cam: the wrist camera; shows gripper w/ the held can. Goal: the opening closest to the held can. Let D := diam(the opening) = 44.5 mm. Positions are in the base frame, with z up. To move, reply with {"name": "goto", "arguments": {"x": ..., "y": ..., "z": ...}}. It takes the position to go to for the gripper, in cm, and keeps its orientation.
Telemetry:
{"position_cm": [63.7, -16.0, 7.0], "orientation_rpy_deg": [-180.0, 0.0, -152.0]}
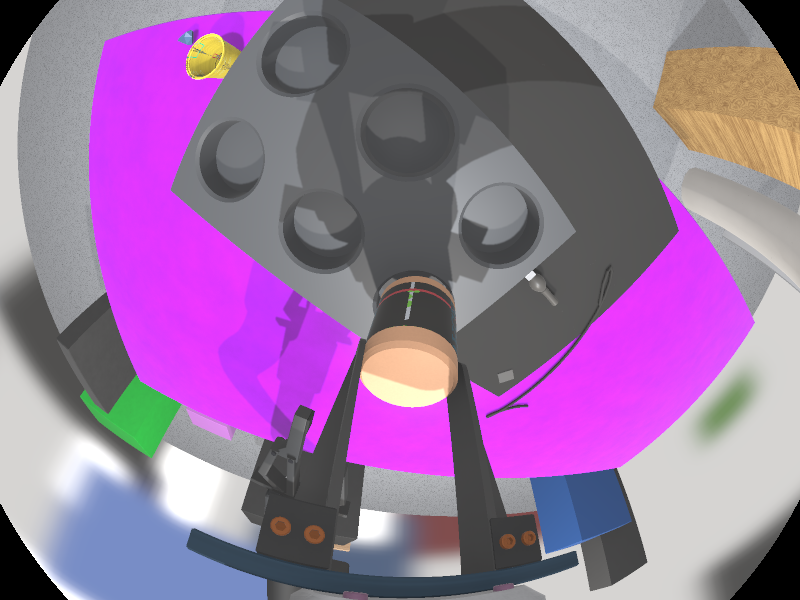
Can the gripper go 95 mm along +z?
{"name": "goto", "arguments": {"x": 63.7, "y": -16.0, "z": 16.5}}
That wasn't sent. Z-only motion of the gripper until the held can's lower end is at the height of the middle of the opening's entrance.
{"name": "goto", "arguments": {"x": 63.7, "y": -16.0, "z": 6.4}}
